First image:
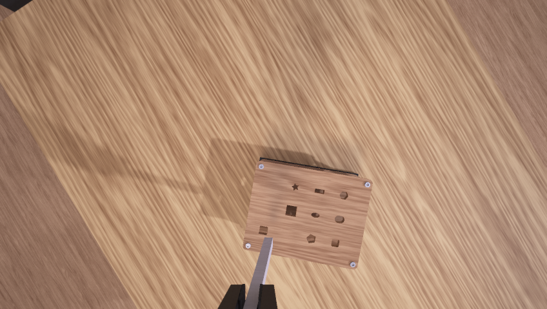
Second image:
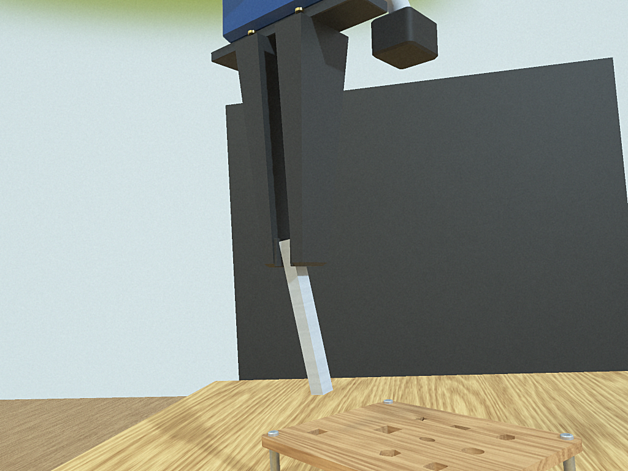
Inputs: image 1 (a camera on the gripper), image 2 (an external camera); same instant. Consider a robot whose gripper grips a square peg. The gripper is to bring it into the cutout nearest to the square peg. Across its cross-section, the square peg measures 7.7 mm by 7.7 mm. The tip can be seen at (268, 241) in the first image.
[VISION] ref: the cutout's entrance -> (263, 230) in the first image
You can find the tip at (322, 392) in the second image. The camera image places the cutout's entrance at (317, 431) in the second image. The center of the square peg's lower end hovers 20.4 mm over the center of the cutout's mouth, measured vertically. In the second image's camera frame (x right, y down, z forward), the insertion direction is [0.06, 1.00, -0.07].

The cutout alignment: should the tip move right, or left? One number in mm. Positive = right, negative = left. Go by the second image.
-3.5
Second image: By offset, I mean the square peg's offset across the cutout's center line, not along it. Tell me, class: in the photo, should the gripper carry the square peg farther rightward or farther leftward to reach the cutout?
It should carry it farther leftward.
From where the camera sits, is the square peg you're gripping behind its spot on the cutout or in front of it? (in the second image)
In front
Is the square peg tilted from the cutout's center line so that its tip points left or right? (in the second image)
Right
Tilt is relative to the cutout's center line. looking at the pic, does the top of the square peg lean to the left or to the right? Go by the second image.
left
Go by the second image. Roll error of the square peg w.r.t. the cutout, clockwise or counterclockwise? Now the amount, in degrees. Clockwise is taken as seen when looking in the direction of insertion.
Unclear from this view: somewhere between 0.0° and 30.0° counterclockwise. A closer look or another angle would help.
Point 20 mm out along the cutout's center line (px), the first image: (261, 238)
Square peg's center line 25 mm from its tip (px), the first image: (264, 258)
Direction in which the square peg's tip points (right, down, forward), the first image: [0.12, -0.15, 0.98]
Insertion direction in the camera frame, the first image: [0.03, -0.02, 1.00]
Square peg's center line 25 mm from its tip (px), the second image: (311, 342)
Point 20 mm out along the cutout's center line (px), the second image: (315, 391)
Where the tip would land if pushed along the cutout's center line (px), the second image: (324, 434)
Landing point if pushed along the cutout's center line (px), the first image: (269, 232)
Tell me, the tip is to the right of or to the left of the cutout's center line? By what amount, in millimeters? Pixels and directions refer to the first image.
6.9 mm right
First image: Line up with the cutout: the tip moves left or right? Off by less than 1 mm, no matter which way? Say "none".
Left
